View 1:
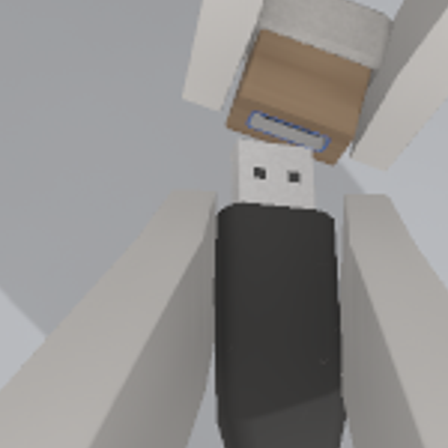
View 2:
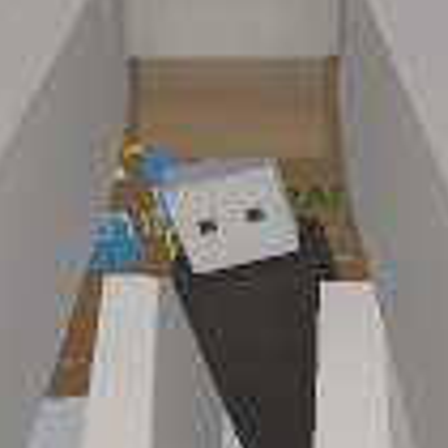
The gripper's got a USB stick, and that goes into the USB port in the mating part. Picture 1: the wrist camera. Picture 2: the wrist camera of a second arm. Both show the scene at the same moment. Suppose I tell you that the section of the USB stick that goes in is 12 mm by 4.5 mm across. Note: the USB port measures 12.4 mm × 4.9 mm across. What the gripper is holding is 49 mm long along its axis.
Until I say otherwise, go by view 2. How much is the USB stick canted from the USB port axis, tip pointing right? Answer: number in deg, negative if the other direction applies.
-16
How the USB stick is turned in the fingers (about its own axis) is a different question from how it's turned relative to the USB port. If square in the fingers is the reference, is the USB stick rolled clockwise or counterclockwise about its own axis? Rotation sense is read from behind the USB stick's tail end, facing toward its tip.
Clockwise
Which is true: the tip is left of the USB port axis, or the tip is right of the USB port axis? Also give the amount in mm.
2.0 mm left
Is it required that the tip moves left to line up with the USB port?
No
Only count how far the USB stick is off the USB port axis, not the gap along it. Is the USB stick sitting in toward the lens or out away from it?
in
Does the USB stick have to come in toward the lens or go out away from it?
out
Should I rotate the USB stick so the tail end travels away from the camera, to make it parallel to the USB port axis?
Yes
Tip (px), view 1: (271, 149)
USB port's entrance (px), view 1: (288, 131)
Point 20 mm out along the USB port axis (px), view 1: (254, 244)
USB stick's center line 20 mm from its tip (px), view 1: (275, 268)
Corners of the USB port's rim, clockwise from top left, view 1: (254, 112), (328, 138), (320, 151), (248, 125)
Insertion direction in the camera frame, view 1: [0.25, -0.90, 0.37]
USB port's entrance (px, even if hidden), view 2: (233, 121)
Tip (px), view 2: (215, 167)
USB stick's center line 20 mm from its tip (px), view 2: (266, 303)
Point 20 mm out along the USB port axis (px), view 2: (235, 255)
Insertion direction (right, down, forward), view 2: [0.00, -0.82, -0.57]
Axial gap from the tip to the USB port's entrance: 4.9 mm
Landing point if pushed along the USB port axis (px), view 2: (214, 132)
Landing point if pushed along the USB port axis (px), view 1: (279, 123)
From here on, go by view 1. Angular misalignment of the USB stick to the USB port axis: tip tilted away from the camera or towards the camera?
Away
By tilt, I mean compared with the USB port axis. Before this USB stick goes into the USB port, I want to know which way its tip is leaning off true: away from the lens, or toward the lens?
Away from the lens
